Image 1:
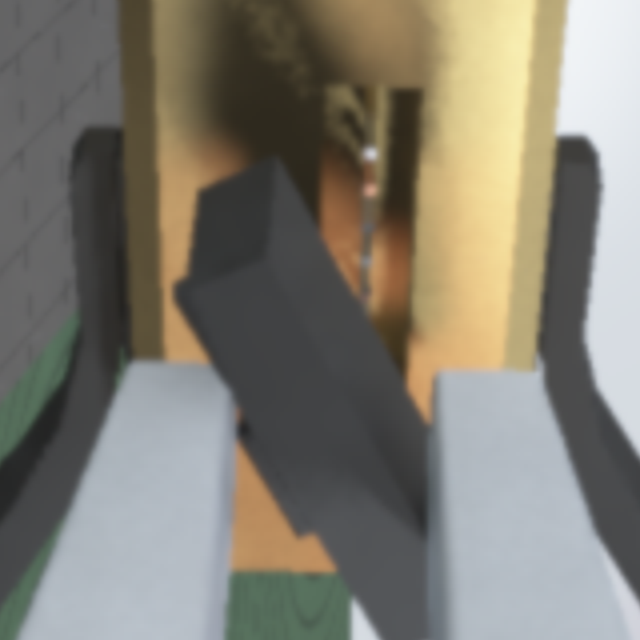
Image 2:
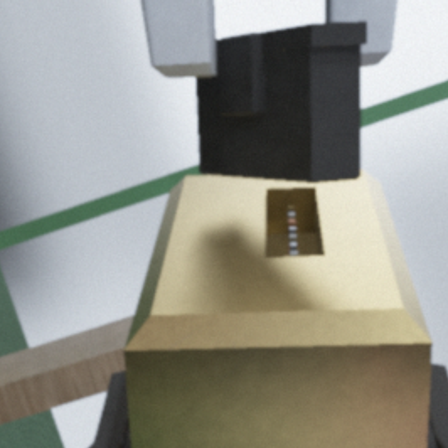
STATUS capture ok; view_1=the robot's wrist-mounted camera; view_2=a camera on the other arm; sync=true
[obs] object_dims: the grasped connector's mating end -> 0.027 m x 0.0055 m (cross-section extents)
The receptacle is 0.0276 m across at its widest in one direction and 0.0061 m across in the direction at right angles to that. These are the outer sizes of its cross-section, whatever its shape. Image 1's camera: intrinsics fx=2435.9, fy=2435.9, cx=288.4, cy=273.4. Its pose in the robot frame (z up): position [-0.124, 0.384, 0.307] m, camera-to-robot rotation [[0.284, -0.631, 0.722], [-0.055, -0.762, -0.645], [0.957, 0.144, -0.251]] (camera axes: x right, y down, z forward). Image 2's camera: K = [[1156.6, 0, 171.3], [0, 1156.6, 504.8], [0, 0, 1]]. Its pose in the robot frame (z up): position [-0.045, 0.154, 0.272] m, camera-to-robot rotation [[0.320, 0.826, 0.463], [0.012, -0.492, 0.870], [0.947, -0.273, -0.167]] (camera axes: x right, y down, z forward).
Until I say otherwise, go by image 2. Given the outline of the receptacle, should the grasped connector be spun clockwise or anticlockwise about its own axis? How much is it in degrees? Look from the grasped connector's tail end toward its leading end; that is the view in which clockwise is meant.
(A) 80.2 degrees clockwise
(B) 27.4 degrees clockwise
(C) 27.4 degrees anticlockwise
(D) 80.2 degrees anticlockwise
B

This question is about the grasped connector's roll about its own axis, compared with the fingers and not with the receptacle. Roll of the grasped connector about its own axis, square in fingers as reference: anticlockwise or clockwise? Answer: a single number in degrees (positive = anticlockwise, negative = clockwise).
27.4

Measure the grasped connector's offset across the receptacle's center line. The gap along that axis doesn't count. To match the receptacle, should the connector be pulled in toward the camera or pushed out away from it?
Pushed out

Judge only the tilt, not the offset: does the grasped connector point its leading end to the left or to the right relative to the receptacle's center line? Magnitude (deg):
right, 0.7 degrees

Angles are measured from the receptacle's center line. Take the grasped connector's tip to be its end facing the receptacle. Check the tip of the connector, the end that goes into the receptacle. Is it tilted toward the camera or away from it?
Toward the camera
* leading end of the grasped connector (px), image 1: (333, 339)
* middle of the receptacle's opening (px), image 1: (367, 259)
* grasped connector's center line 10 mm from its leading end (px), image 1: (331, 426)
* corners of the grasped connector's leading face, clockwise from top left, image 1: (196, 187), (276, 152), (462, 480), (386, 510)
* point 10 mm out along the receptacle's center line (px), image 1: (368, 364)
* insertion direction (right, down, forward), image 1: [0.02, -0.65, 0.76]
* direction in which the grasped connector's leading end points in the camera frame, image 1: [0.03, -0.50, 0.87]
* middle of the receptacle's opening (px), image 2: (292, 218)
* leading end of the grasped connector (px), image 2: (273, 177)
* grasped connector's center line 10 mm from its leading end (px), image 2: (270, 78)
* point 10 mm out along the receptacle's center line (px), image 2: (292, 126)
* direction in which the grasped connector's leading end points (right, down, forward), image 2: [0.05, 0.94, 0.33]
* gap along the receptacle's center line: 5.3 mm
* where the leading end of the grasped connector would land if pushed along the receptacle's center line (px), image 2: (273, 225)
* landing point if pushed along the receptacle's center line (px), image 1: (334, 285)
